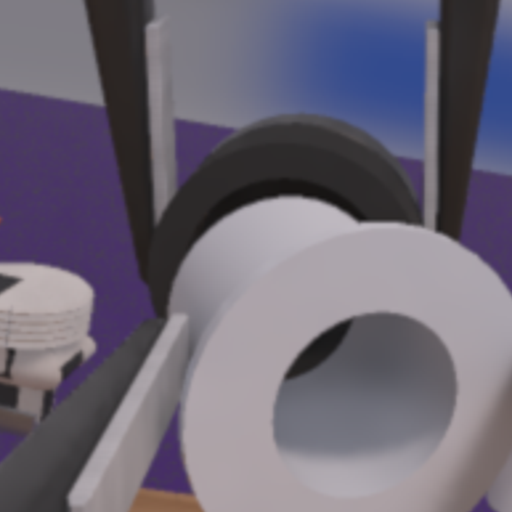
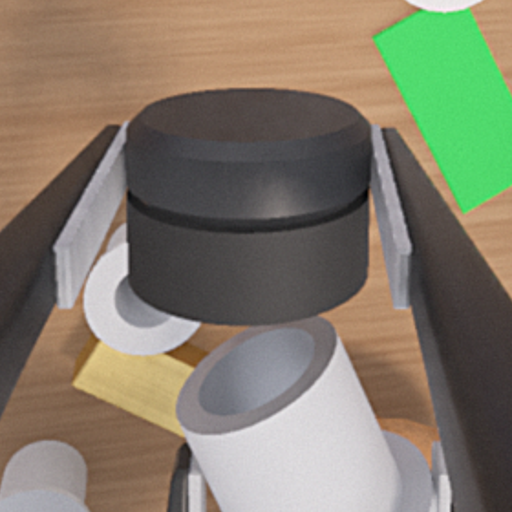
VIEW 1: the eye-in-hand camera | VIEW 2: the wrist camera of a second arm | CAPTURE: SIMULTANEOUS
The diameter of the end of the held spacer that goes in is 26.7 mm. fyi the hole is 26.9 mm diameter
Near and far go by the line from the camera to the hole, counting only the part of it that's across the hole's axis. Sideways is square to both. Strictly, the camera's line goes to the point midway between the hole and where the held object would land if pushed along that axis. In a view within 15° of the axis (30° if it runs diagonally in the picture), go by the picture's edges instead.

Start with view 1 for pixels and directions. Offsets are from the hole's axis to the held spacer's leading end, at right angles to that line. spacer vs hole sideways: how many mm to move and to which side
0.7 mm, left

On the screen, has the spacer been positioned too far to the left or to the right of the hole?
It has been positioned too far to the right.

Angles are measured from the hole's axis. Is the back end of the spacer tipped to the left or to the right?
right

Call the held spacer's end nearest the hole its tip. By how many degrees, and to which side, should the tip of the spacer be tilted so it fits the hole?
23° to the right

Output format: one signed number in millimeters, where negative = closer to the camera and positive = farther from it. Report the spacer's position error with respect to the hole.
-1.8
